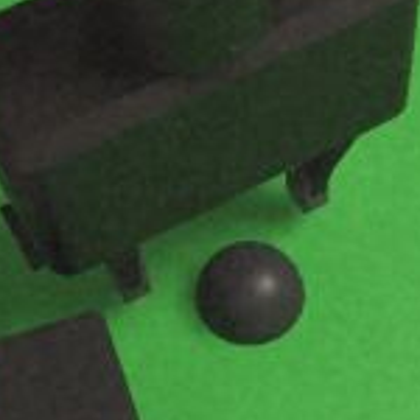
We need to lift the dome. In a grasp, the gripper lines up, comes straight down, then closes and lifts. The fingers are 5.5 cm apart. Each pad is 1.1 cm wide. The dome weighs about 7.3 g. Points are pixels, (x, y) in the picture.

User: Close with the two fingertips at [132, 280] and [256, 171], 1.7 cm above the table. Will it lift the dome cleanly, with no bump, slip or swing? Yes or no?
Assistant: No
